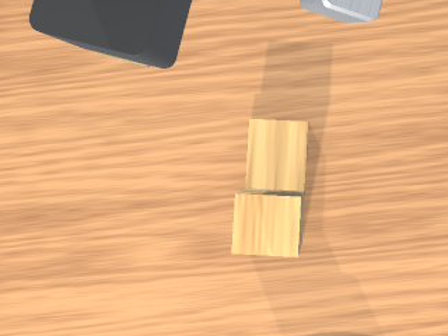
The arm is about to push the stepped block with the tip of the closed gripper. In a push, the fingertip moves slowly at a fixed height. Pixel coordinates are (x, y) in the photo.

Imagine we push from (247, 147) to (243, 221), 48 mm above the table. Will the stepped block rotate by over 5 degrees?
Yes.
